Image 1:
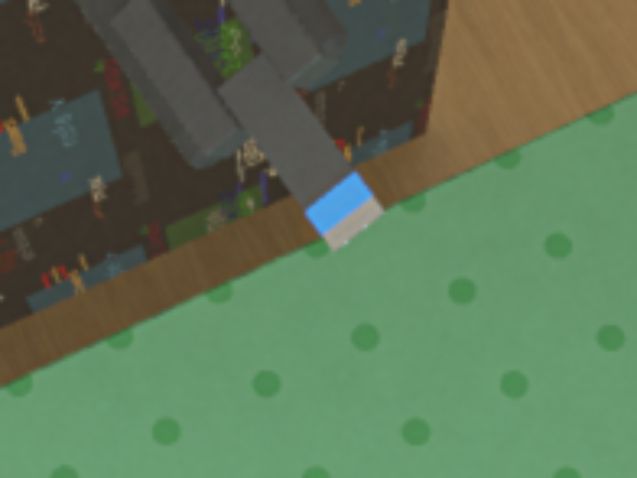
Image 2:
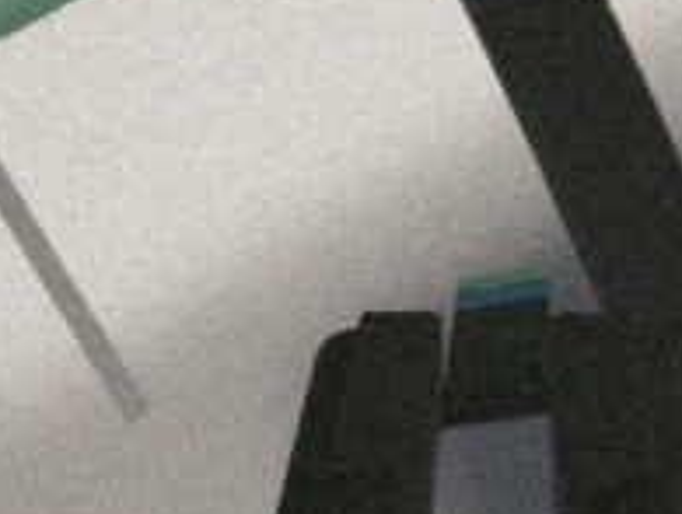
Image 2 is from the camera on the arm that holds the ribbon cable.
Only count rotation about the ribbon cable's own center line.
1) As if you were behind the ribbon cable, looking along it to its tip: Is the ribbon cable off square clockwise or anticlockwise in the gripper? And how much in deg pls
Anticlockwise, 11°
